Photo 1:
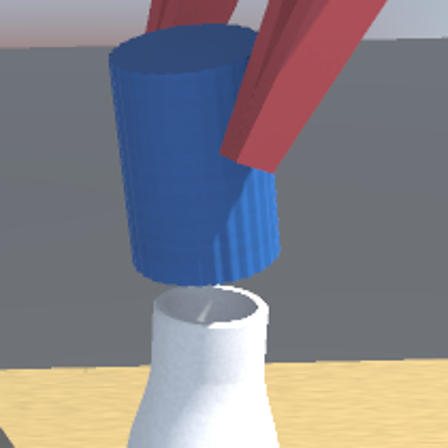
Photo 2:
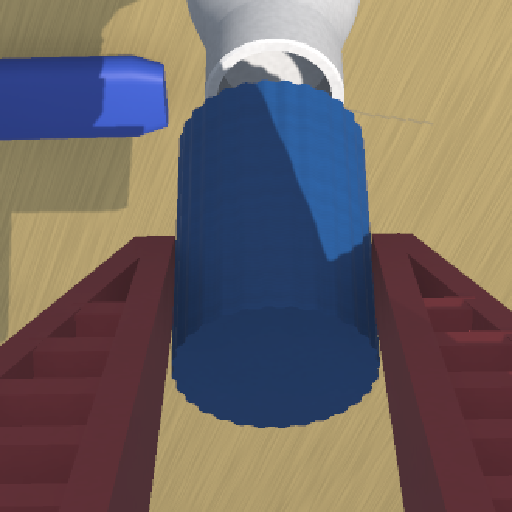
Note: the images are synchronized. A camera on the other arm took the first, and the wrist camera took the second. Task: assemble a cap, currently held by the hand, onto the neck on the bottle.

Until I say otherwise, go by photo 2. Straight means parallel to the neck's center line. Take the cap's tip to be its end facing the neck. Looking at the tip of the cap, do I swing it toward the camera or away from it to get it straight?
Away
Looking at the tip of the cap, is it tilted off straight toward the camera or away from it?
Toward
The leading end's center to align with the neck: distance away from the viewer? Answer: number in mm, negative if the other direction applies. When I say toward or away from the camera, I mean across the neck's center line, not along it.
-1
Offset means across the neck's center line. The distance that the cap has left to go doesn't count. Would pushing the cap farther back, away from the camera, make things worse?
Yes
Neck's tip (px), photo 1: x=210, y=304
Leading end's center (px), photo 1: x=205, y=254
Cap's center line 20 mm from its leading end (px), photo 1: x=193, y=126
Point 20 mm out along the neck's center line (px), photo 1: x=217, y=175
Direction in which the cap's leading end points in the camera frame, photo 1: [0.17, 0.89, 0.43]
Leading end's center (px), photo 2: x=271, y=146
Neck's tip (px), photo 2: x=274, y=98
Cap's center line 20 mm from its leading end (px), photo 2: x=274, y=281
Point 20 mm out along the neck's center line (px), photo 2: x=276, y=205
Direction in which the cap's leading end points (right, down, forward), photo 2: [-0.03, -0.73, 0.68]
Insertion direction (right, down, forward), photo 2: [-0.03, -0.61, 0.79]
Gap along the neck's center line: 8 mm
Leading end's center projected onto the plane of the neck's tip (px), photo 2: x=271, y=105
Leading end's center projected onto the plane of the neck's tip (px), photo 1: x=203, y=304
